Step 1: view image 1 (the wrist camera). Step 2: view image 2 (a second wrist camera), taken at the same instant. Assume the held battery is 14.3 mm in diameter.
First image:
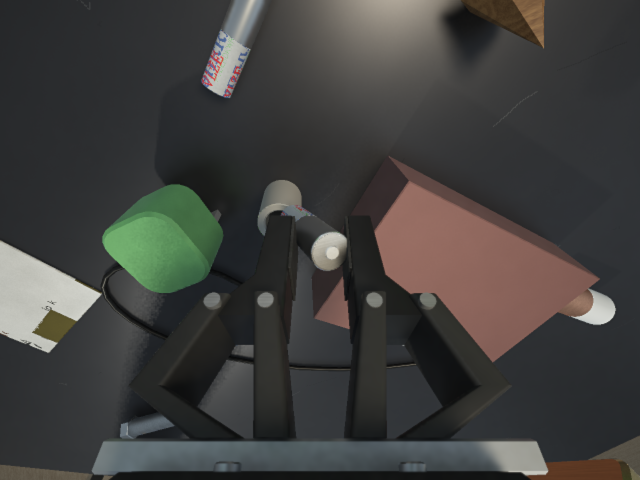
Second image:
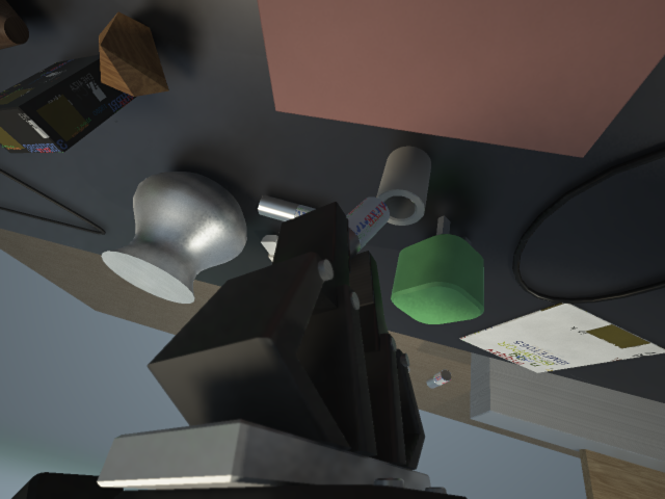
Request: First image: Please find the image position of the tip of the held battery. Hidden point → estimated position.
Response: (293, 219)
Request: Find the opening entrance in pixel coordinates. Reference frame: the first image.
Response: (279, 223)
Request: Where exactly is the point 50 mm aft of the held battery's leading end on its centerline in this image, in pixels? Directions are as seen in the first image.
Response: (331, 251)
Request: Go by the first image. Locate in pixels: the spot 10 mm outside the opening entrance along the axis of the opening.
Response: (278, 233)
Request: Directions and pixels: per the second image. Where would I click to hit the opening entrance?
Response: (398, 209)
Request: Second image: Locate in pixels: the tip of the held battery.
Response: (375, 210)
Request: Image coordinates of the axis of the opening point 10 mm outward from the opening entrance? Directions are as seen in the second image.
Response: (395, 224)
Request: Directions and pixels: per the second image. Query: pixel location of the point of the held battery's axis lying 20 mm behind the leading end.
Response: (351, 234)
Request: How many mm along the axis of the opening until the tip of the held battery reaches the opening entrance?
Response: 8 mm
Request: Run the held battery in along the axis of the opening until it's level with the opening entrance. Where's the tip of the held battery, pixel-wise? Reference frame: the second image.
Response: (379, 198)
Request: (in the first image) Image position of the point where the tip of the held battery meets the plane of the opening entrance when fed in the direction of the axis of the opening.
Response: (294, 211)
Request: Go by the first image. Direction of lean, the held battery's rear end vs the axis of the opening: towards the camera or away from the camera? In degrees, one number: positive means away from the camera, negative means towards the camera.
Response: -16.8
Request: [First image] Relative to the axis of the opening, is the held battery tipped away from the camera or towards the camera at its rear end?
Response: towards
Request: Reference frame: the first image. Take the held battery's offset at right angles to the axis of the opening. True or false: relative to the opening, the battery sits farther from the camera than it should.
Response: False
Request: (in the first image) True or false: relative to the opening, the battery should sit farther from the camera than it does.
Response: True
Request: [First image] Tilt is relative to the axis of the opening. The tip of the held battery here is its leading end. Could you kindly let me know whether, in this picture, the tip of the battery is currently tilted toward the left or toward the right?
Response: The tip is tilted toward the left.
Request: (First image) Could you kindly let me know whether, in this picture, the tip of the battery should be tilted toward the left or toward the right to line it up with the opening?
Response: The tip should be tilted toward the right.
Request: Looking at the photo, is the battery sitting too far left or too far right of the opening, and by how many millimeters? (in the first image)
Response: Too far right, 7 mm
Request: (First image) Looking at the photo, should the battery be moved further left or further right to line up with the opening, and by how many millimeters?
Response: Further left, 7 mm
